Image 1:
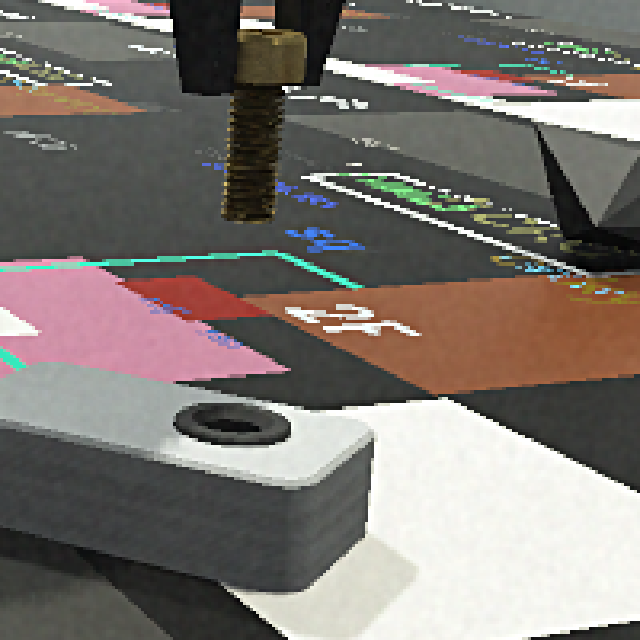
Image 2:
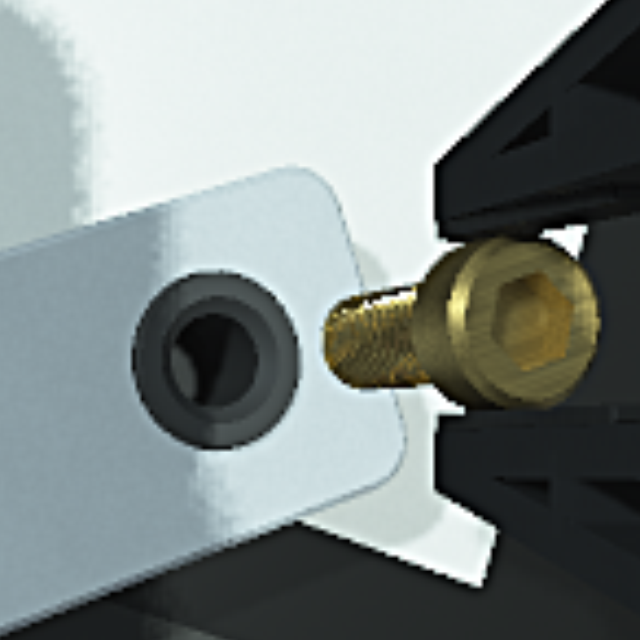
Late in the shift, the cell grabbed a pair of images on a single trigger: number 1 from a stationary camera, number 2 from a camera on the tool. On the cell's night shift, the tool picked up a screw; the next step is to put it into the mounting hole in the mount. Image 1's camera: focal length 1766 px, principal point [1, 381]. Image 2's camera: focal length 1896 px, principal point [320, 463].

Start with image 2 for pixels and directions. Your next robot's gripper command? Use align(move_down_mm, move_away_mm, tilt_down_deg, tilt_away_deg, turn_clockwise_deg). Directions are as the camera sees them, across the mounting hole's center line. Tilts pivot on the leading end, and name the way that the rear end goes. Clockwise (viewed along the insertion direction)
align(0.0, 0.0, 0, 0, 0)
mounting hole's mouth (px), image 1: [232, 419]
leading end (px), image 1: [248, 218]
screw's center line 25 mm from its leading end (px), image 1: [262, 39]
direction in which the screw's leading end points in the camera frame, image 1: [-0.04, 0.96, 0.29]
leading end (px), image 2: [362, 342]
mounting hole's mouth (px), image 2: [221, 360]
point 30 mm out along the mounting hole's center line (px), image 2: [361, 342]
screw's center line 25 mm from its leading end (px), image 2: [524, 322]
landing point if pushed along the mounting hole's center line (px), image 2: [220, 360]
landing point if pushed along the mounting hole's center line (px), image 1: [232, 419]
